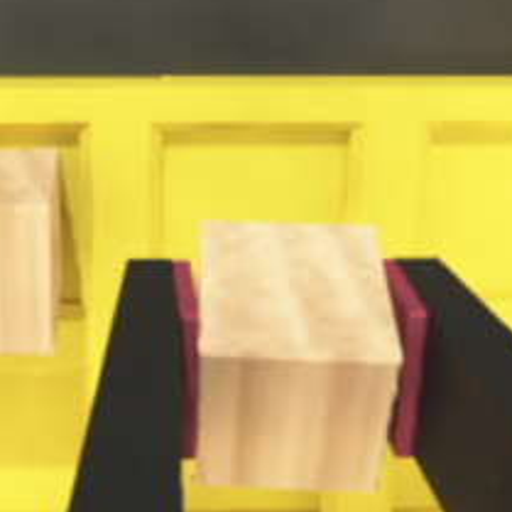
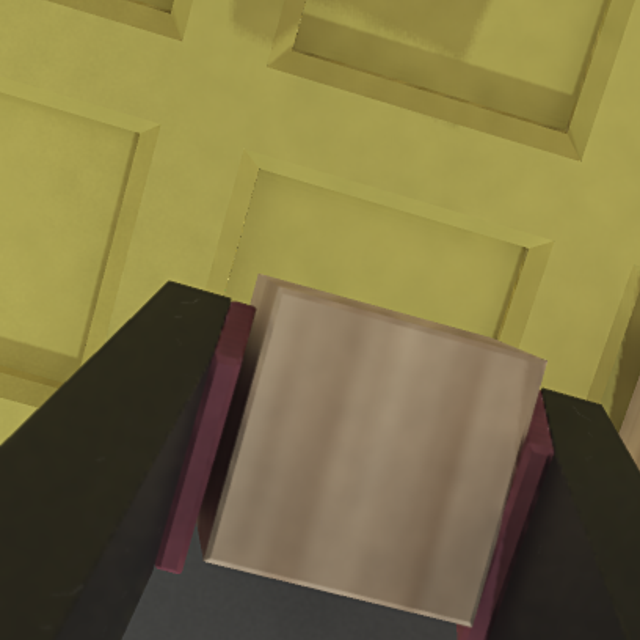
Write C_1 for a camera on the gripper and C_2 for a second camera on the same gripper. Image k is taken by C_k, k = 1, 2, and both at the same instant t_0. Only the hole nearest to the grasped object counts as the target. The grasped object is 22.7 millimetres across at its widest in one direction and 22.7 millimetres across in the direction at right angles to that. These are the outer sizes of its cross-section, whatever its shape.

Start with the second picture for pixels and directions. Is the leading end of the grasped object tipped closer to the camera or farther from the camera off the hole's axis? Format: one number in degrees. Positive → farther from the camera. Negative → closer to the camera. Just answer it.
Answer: +14

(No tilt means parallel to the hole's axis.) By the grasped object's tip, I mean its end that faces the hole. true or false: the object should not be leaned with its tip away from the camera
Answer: true

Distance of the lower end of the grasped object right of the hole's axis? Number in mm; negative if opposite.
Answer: -0.5

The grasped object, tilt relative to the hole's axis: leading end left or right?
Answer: Left
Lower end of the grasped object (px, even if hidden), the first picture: [279, 287]
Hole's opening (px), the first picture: [254, 223]
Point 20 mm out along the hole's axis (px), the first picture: [272, 277]
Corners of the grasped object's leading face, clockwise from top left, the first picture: [203, 221], [370, 226], [350, 349], [197, 343]
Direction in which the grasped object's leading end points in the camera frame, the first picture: [0.05, -0.57, 0.82]
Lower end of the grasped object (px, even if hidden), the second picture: [342, 421]
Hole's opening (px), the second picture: [355, 343]
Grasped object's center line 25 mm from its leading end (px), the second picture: [377, 460]
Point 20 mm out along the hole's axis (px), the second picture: [349, 406]
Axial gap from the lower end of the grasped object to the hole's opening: 23.9 mm
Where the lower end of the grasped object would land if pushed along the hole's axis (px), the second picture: [350, 344]
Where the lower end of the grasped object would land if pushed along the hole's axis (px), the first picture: [256, 222]

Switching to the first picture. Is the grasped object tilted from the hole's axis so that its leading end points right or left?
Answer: Right
